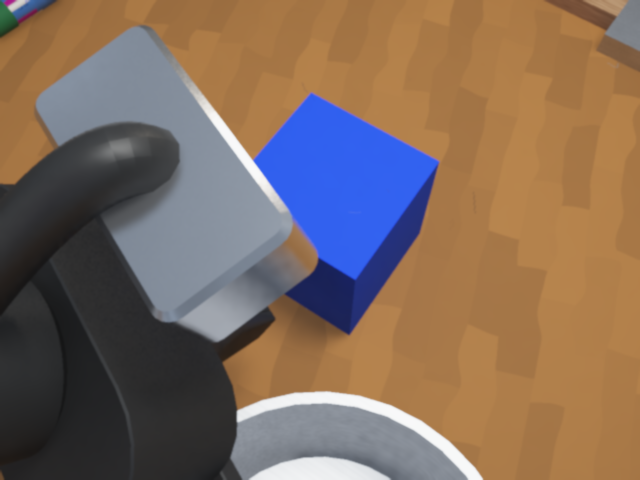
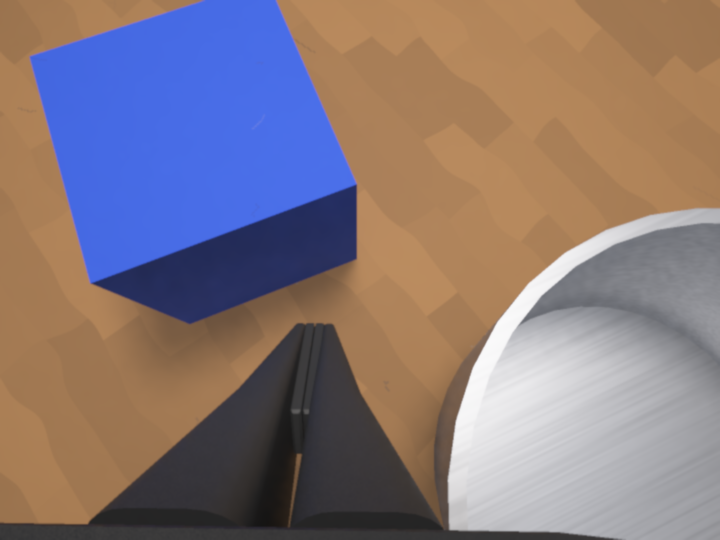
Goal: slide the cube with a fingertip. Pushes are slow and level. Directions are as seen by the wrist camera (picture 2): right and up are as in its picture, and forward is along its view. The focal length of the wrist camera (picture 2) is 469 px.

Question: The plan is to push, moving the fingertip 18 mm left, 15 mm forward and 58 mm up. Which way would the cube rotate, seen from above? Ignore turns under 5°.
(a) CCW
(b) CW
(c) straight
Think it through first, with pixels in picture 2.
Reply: The push goes from (316, 342) to (254, 115).
In picture 2, it goes mostly up.
The center of mass is at (223, 176). Projected to the push's height, it's at (200, 139).
The push's line passes right of the center of mass.
Pushing up, right of the center of mass, turns it counterclockwise.
Answer: a
